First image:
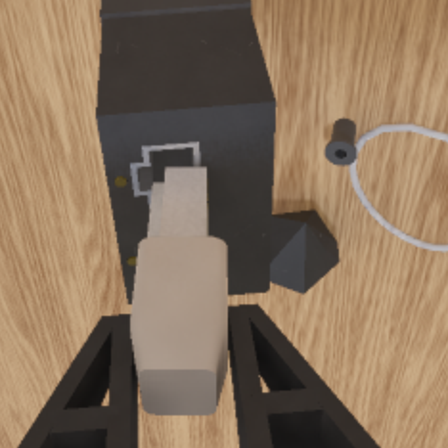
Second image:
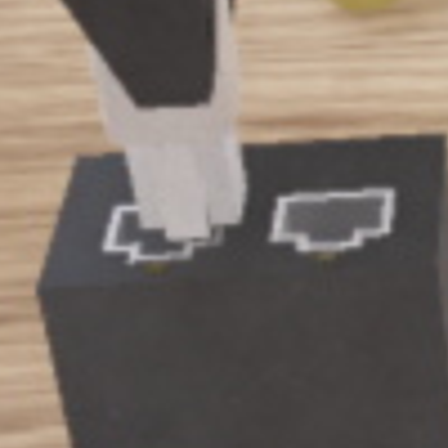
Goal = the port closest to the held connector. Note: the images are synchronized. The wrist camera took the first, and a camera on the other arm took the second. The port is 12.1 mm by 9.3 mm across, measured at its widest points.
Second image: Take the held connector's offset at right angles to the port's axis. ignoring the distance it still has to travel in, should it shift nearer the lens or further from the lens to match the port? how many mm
nearer the lens, 1 mm

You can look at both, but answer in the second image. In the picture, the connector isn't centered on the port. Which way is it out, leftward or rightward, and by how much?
Rightward, 4 mm

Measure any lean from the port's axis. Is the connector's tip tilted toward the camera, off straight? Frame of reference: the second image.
No.

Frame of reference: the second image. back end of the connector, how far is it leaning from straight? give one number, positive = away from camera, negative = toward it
-6°
